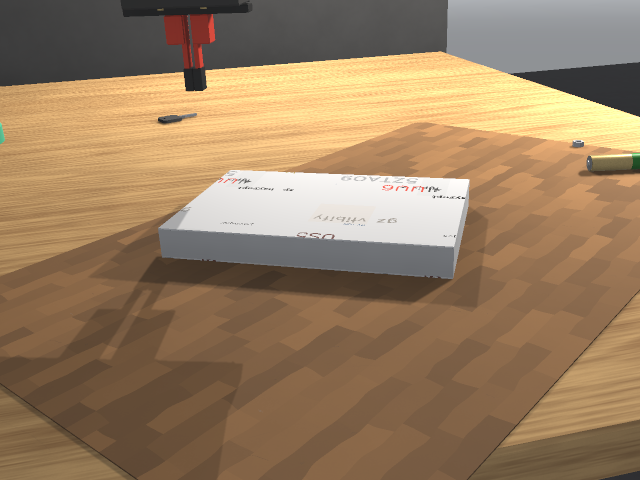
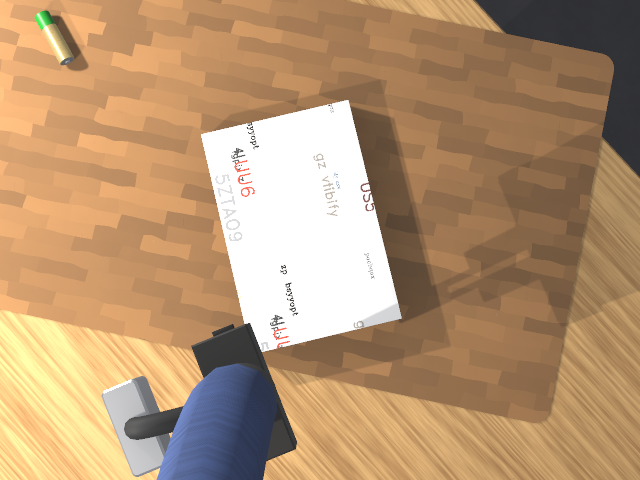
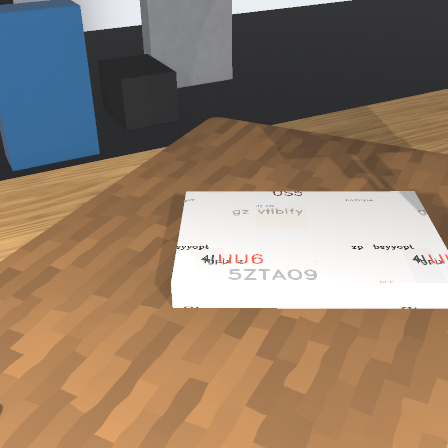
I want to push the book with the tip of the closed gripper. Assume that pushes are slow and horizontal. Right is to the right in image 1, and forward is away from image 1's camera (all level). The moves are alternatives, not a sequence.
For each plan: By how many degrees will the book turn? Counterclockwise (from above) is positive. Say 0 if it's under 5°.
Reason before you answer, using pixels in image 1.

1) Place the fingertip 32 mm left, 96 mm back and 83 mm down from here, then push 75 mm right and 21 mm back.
Center of mass: (324, 216)
Path: (144, 229) to (242, 236)
Looking along the push, its line passes 38 mm right of the center of mass.
Pushing on the right turns it counterclockwise.
Answer: 11

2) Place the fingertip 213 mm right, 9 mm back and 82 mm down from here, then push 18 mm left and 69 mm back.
Center of mass: (324, 216)
Path: (455, 178) to (447, 207)
Looking along the push, its line passes 86 mm left of the center of mass.
Pushing on the left turns it clockwise.
Answer: -12

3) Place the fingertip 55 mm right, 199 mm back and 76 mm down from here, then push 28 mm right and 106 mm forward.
Center of mass: (324, 216)
Path: (248, 275) to (299, 212)
Looking along the push, its line passes 18 mm left of the center of mass.
Pushing on the left turns it clockwise.
Answer: -13

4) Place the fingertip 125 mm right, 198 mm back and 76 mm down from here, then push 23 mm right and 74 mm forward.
Center of mass: (324, 216)
Path: (363, 269) to (389, 223)
Looking along the push, its line passes 52 mm right of the center of mass.
Pushing on the right turns it counterclockwise.
Answer: 22

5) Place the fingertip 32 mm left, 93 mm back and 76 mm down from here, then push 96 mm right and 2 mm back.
Center of mass: (324, 216)
Path: (144, 217) to (272, 213)
Looking along the push, its line passes 1 mm right of the center of mass.
That leaves almost no lever to turn it.
Answer: 0

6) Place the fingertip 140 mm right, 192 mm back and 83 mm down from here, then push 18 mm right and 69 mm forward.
Center of mass: (324, 216)
Path: (387, 275) to (405, 232)
Looking along the push, its line passes 61 mm right of the center of mass.
Pushing on the right turns it counterclockwise.
Answer: 24

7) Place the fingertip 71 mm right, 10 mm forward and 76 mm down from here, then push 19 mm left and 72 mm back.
Center of mass: (324, 216)
Path: (288, 171) to (259, 199)
Looking along the push, its line passes 57 mm right of the center of mass.
Pushing on the right turns it counterclockwise.
Answer: 21

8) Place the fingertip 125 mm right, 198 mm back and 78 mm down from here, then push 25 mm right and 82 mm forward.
Center of mass: (324, 216)
Path: (364, 273) to (392, 222)
Looking along the push, its line passes 52 mm right of the center of mass.
Pushing on the right turns it counterclockwise.
Answer: 25
